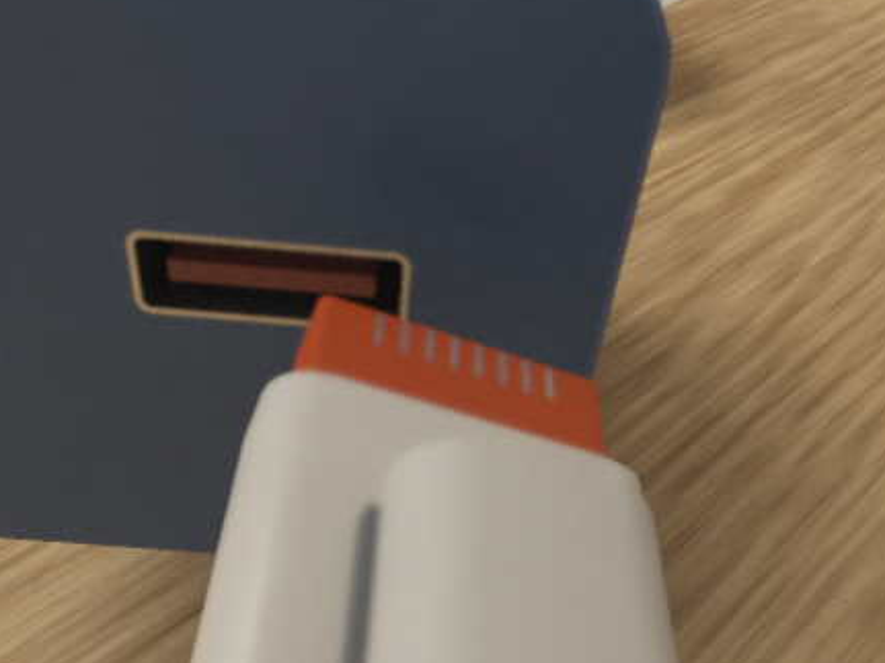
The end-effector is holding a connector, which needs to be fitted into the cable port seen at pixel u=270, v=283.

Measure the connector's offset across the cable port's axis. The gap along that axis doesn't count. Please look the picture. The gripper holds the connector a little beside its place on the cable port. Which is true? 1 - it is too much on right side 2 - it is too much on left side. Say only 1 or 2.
1
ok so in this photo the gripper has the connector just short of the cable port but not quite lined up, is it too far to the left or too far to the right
too far to the right
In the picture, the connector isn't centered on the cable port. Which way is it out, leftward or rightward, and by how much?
Rightward, 16.4 mm
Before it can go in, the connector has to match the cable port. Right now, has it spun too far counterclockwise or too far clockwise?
clockwise
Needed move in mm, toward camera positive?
-4.0 mm
